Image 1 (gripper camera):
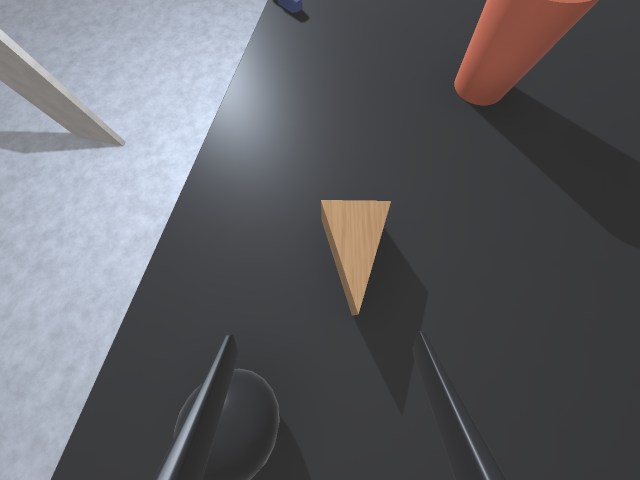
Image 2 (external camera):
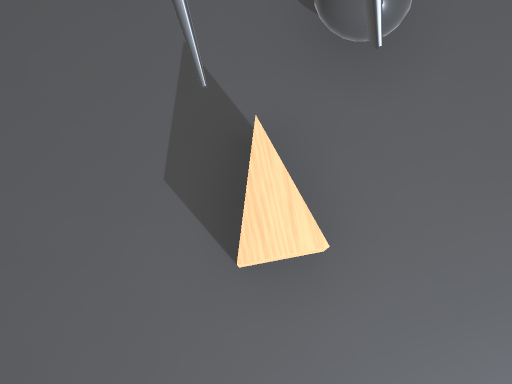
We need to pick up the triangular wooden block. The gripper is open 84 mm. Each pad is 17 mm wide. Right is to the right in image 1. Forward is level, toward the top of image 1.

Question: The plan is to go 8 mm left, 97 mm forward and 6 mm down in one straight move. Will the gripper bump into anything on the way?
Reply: No
